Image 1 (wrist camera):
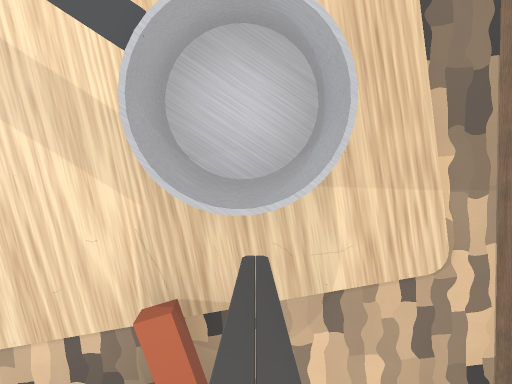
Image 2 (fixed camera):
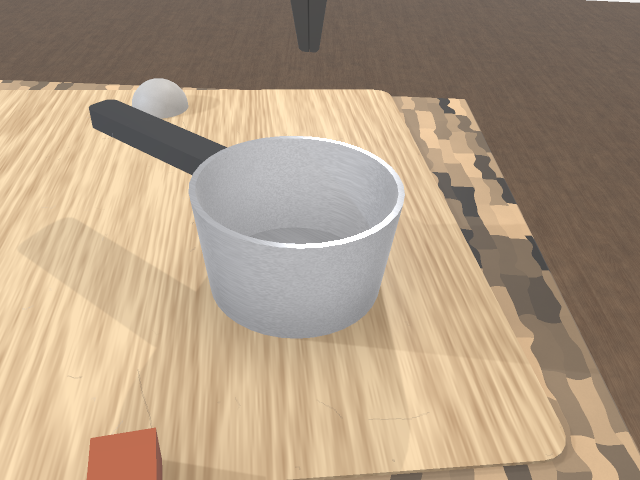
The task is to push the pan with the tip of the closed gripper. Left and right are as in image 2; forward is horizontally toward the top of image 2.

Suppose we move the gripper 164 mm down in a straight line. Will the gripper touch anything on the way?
Yes
